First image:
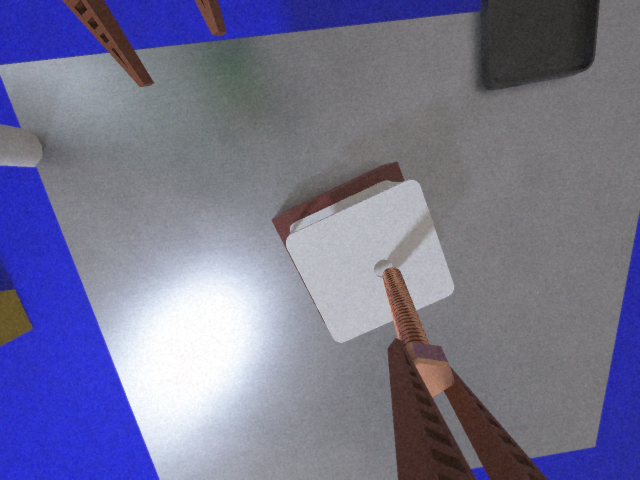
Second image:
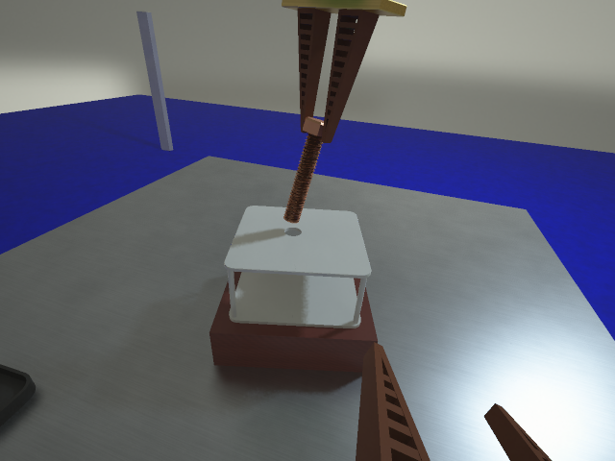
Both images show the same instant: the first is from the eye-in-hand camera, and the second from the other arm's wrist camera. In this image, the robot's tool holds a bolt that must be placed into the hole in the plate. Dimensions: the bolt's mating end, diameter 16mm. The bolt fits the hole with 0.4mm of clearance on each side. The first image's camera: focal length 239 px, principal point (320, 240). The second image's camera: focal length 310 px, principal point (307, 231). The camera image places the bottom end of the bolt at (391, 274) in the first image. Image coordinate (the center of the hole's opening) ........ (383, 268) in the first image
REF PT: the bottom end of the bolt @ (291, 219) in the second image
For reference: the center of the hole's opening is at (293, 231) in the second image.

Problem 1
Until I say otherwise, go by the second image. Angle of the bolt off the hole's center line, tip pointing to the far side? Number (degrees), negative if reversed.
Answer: -6

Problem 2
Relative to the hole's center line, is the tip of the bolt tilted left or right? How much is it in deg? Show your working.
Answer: Tip at (291, 219)
50 mm back along its center line: (305, 170)
If it were straight, that would be at (292, 169)
The difference has a component of 12.8 px right
At about 1.13 px/mm, that's 12.8 / 1.13 = 11.3 mm
Its tail end leans asin(11.3 / 50) = 13° that way, so its tip points left
=> left, 13 degrees

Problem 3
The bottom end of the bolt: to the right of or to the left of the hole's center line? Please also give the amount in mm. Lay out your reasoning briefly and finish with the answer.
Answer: Tip at (291, 219), hole at (293, 231)
Gap along the axis ≈ 11.6 mm
Pushed straight in, it lands at (290, 230)
Its miss has a component of 2.4 px left
Scale that way ≈ 1.03 px/mm
Offset = 2.4 / 1.03 = 2.3 mm
=> left, 2.3 mm

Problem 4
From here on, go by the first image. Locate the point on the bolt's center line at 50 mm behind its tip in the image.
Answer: (405, 316)

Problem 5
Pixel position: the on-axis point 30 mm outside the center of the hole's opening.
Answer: (396, 282)

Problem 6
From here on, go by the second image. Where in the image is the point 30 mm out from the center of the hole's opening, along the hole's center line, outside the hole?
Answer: (294, 203)

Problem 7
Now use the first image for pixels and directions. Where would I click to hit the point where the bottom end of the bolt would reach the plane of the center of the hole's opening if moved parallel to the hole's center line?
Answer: (386, 270)

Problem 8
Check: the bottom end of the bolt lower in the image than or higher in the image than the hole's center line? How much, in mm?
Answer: lower, 1.3 mm
